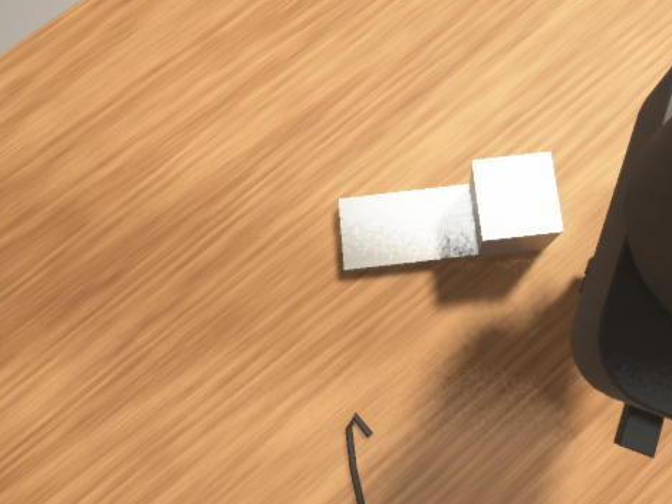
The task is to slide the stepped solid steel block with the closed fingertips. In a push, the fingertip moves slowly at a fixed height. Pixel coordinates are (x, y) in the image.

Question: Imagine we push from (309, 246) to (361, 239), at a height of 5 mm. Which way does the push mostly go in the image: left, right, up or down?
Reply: right

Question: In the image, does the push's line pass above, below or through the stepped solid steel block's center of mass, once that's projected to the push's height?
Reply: Through it

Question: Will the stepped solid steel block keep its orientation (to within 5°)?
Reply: Yes.
